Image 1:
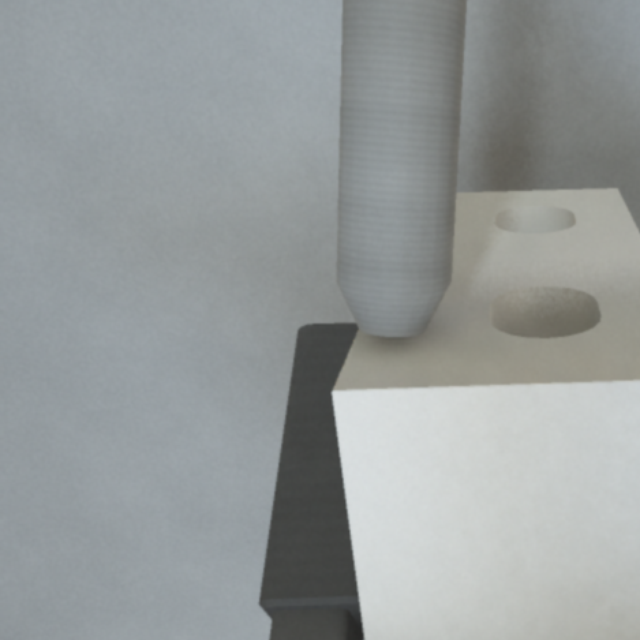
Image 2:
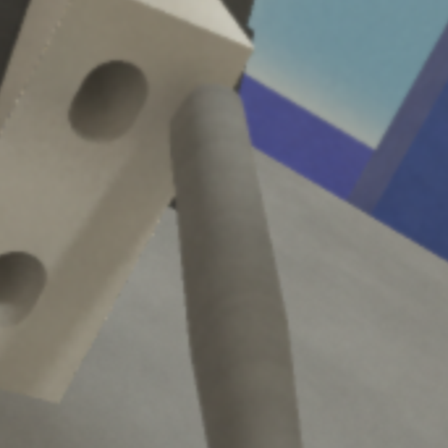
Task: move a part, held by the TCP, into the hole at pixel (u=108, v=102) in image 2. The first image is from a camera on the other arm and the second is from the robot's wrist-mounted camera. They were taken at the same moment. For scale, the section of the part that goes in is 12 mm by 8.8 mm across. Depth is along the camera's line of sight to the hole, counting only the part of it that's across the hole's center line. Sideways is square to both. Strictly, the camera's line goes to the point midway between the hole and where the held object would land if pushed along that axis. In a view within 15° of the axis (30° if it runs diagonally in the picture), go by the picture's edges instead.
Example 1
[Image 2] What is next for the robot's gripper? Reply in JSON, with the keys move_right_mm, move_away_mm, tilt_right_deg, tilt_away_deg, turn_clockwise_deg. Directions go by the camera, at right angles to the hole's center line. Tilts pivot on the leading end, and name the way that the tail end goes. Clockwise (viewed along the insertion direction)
{"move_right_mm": -11.8, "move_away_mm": -6.9, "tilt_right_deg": 11, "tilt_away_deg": -1, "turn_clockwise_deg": -3}
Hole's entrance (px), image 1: (544, 310)
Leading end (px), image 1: (394, 327)
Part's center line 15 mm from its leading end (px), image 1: (401, 142)
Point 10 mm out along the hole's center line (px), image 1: (542, 200)
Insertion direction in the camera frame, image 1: [0.02, 0.91, 0.41]
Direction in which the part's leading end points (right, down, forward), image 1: [-0.08, 0.97, 0.25]
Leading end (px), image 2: (203, 104)
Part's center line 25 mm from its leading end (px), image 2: (220, 212)
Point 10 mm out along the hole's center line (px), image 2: (122, 135)
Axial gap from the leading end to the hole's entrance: 1 mm
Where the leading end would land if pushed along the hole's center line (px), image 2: (202, 101)
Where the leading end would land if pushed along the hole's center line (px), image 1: (394, 335)
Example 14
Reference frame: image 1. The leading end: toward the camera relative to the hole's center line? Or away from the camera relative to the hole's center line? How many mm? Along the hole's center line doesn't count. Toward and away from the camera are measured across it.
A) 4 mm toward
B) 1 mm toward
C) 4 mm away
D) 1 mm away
A
